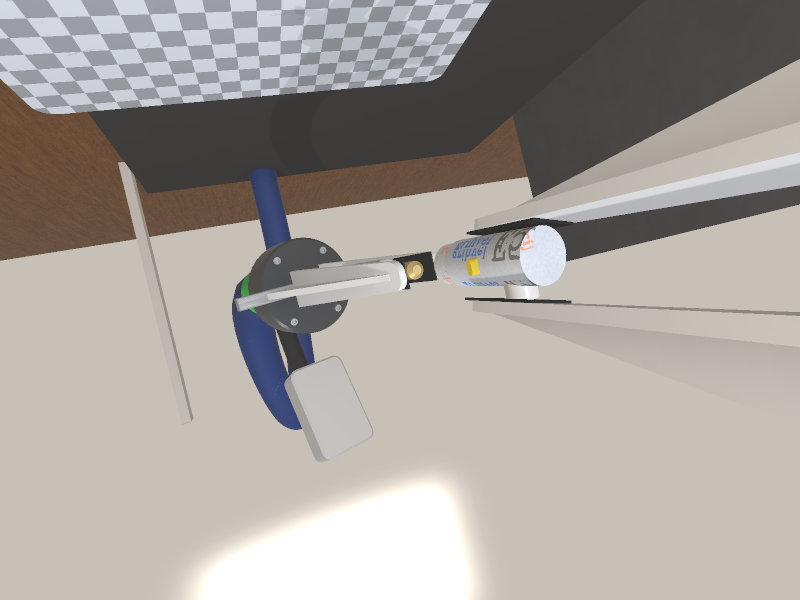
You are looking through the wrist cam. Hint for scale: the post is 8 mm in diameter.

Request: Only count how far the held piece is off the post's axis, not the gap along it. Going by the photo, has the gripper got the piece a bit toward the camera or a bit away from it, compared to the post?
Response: A bit toward the camera, 1 mm.
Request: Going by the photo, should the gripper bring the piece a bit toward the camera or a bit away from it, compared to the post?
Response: A bit away from the camera, 1 mm.
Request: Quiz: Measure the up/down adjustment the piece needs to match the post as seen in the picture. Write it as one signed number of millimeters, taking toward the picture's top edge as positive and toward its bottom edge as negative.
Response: -1 mm
